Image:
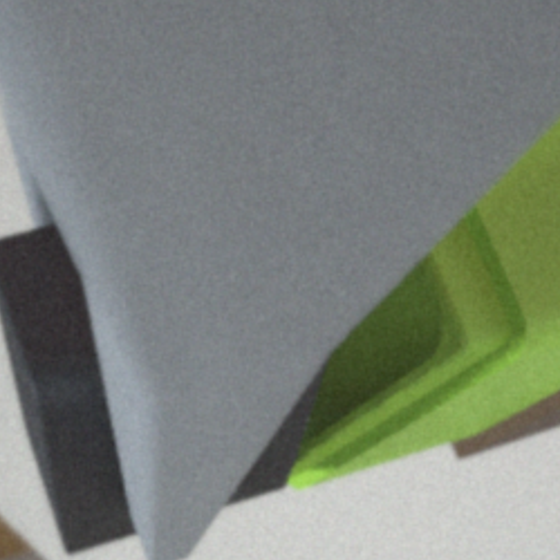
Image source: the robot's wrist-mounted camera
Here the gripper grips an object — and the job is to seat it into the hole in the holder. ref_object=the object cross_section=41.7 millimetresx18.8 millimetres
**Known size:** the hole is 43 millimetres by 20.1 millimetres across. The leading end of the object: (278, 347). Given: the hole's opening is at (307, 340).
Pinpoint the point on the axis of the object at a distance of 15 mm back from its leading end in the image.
(147, 385)
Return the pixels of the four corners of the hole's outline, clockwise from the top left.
(374, 154), (454, 341), (257, 477), (203, 339)
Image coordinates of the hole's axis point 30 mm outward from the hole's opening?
(70, 399)
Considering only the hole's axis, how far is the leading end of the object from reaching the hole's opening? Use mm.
6.4 mm
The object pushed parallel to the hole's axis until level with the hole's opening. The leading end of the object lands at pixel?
(325, 335)
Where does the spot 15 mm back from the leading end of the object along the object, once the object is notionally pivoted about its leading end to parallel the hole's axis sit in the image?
(158, 377)
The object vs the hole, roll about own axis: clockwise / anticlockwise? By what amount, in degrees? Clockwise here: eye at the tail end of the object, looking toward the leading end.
12 deg anticlockwise
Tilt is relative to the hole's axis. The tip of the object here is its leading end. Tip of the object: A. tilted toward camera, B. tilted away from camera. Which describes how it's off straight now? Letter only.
A
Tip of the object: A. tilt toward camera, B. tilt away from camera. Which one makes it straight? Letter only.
B
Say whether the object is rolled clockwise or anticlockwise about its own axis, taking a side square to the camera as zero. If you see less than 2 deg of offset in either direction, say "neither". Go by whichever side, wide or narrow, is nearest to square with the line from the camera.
Anticlockwise
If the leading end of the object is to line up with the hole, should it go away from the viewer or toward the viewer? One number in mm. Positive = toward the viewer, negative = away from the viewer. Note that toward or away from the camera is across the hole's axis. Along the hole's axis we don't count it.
-3.6
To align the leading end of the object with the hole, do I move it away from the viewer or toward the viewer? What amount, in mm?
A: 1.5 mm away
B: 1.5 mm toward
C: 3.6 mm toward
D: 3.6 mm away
D
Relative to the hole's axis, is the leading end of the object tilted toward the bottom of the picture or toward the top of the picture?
Up
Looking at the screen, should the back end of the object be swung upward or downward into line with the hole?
upward
